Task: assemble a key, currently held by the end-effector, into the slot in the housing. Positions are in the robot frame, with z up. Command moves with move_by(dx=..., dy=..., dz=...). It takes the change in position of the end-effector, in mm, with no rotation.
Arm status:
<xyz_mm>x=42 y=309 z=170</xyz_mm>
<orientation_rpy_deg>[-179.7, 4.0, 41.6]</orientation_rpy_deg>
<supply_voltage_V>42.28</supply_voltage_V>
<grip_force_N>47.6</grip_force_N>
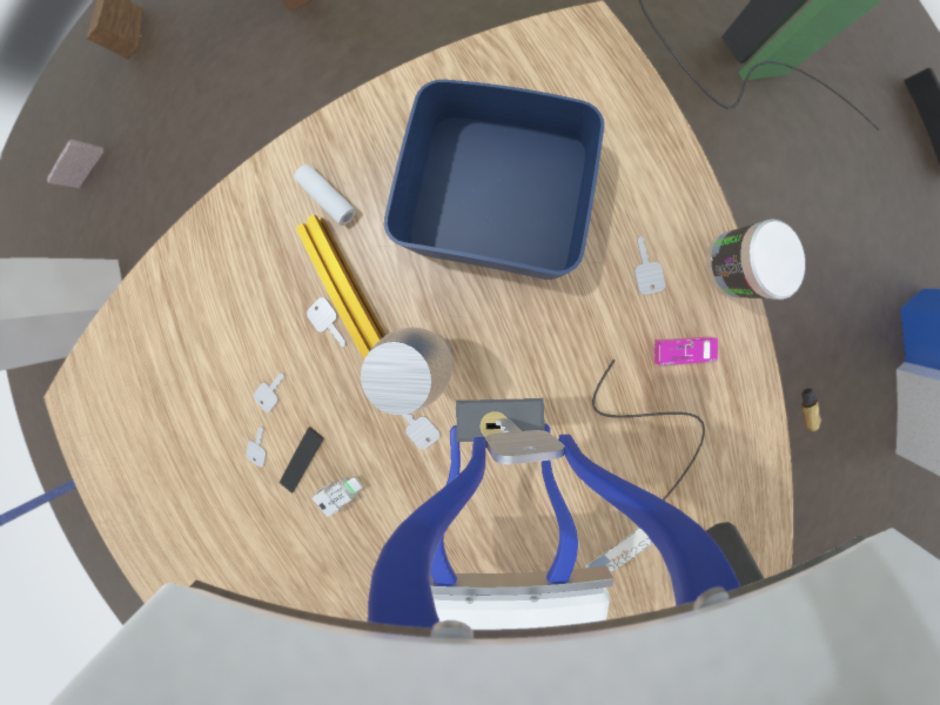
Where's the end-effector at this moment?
x=42 y=309 z=170
